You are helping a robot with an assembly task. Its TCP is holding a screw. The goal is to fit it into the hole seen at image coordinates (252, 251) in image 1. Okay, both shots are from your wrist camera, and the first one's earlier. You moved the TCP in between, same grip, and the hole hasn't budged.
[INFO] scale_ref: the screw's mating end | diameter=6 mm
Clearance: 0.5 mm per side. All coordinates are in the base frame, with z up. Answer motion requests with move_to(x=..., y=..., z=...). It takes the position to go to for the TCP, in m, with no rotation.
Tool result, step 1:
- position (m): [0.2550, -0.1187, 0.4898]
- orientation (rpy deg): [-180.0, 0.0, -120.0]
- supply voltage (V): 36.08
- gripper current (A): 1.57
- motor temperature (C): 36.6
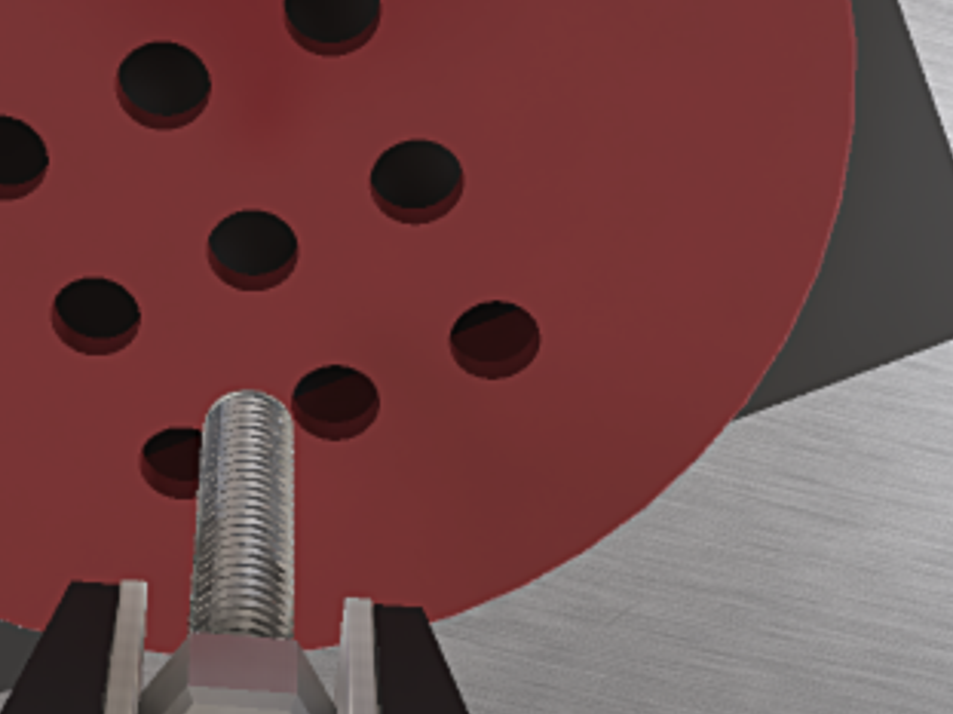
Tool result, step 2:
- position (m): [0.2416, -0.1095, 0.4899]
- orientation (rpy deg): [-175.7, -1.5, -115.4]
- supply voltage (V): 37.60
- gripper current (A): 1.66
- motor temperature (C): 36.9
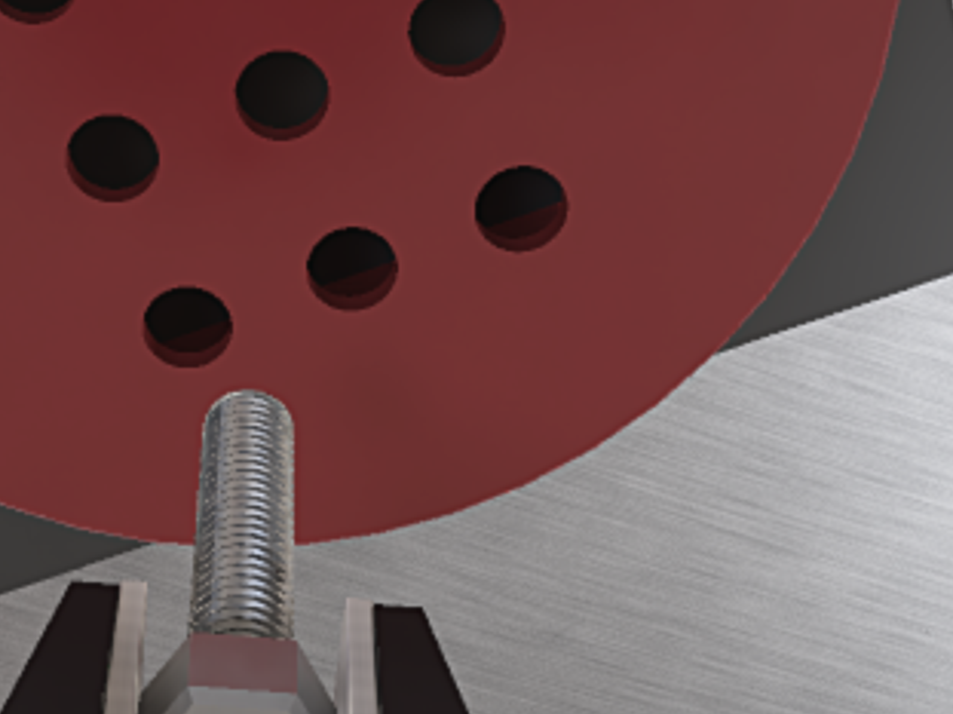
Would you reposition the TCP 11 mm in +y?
move_to(x=0.2416, y=-0.0985, z=0.4899)
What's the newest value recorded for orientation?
[-175.7, -1.5, -115.4]
